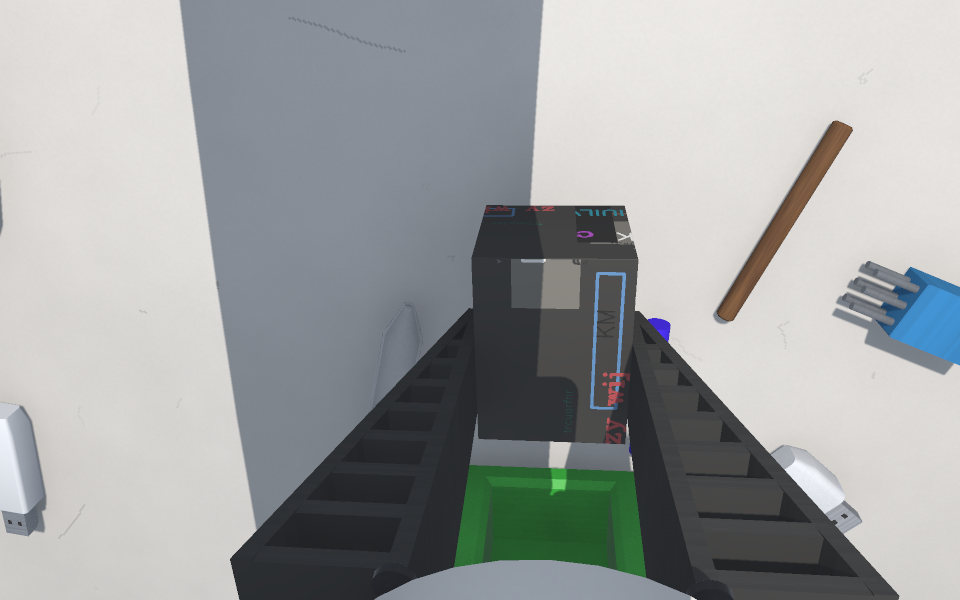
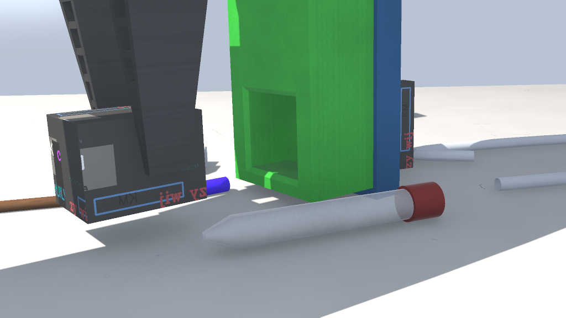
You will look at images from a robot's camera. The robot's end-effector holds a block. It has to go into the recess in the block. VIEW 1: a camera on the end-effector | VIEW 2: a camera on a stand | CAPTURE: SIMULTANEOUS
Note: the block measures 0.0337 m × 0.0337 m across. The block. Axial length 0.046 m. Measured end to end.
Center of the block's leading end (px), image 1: [551, 400]
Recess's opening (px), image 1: [549, 526]
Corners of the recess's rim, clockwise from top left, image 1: [491, 481], [610, 485], [618, 579], [480, 572]
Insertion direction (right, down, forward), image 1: [0.03, 0.90, 0.44]
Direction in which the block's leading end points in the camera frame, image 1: [0.03, 0.90, 0.44]
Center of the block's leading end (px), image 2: [183, 148]
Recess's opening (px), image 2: [269, 134]
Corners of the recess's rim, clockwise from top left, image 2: [244, 91], [292, 97], [295, 181], [248, 167]
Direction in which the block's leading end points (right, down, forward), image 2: [0.80, -0.15, 0.58]
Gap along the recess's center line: 41.5 mm
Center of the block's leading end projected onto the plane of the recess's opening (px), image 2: [269, 134]
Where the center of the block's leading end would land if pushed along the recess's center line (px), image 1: [549, 525]
